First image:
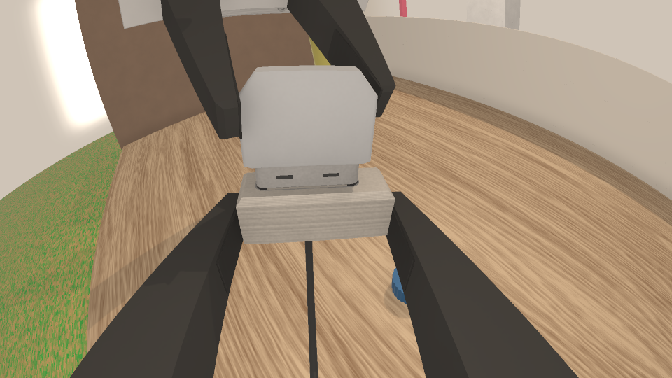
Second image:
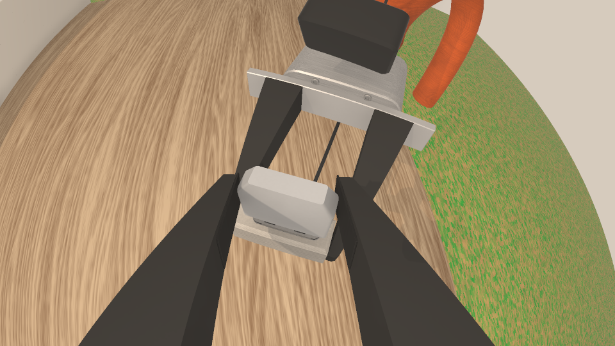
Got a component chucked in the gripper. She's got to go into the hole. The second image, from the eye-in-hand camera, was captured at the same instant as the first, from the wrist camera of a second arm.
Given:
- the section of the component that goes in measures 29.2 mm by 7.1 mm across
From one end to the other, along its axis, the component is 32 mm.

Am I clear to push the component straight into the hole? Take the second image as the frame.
Yes. It's lined up and straight, so guide it straight in.
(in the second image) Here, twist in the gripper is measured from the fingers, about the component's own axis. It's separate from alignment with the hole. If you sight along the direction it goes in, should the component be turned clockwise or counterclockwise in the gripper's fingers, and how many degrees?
Counterclockwise, 17 degrees
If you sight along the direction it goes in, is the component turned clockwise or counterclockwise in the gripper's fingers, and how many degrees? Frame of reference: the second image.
Clockwise, 17 degrees
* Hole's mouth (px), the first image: (307, 181)
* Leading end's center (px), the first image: (307, 179)
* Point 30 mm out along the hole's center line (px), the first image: (306, 77)
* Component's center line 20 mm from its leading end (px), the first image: (306, 113)
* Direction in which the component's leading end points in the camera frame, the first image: [-0.04, 0.83, 0.56]
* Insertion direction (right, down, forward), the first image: [-0.04, 0.83, 0.56]
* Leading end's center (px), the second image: (287, 223)
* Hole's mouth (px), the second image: (287, 223)
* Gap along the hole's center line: 0.4 mm
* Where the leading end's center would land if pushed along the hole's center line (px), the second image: (287, 223)
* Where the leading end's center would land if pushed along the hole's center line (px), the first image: (307, 180)
